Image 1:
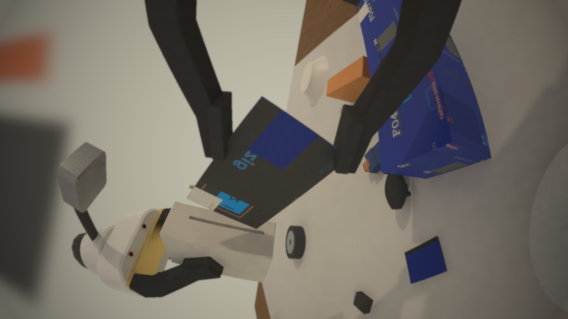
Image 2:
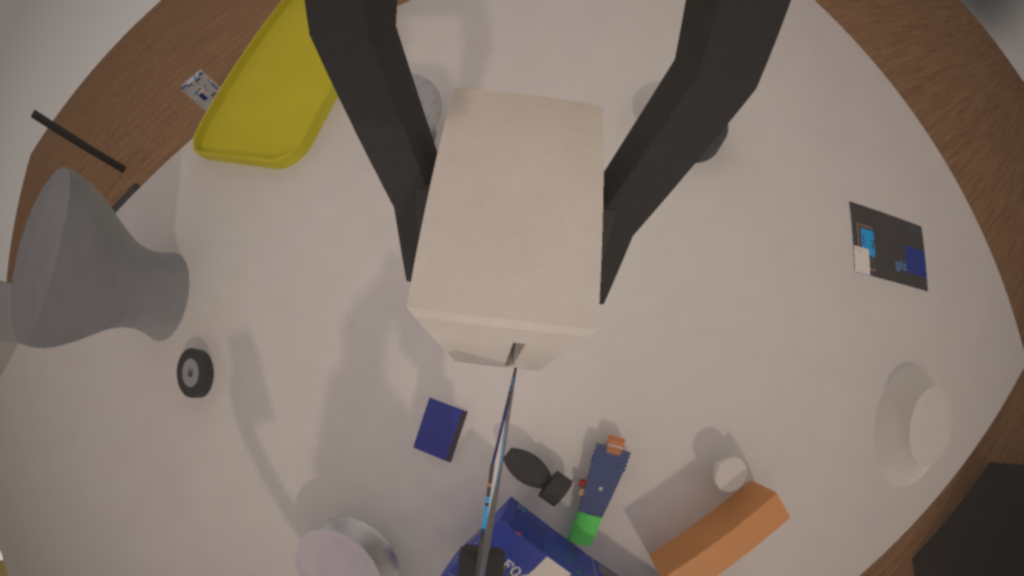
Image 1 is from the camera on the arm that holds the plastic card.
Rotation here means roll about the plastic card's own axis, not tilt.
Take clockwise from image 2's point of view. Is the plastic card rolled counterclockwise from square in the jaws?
No
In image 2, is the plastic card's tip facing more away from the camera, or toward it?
Toward
